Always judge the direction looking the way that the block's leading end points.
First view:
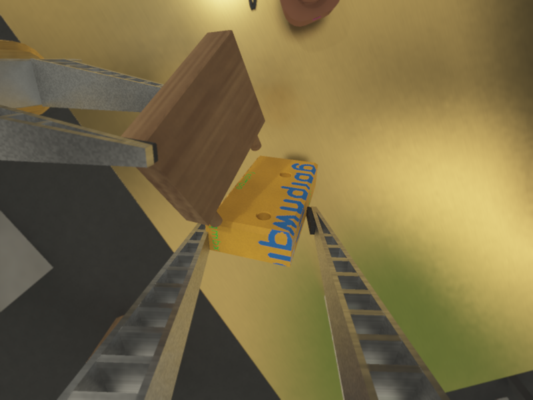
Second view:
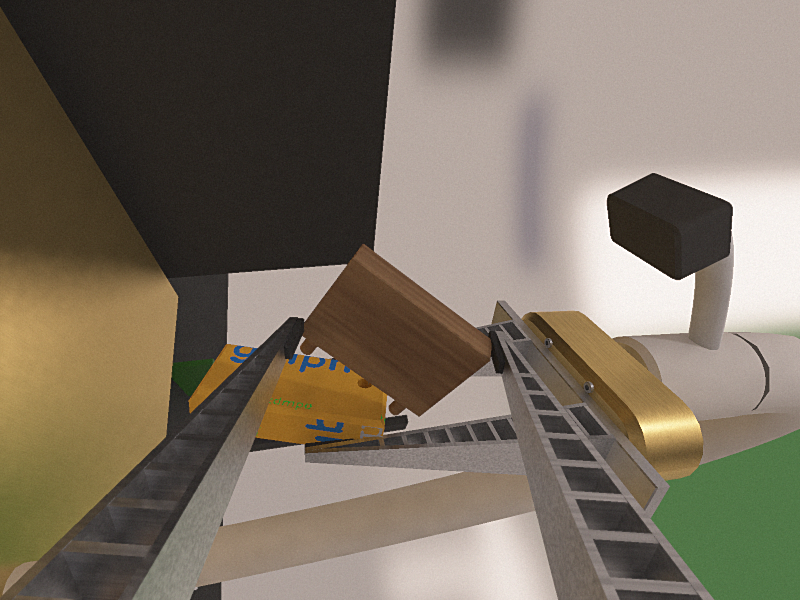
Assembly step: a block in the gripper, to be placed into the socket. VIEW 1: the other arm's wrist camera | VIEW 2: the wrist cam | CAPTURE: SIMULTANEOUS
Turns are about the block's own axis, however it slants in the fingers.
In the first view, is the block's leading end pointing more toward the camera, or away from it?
away
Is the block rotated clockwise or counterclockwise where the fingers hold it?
clockwise
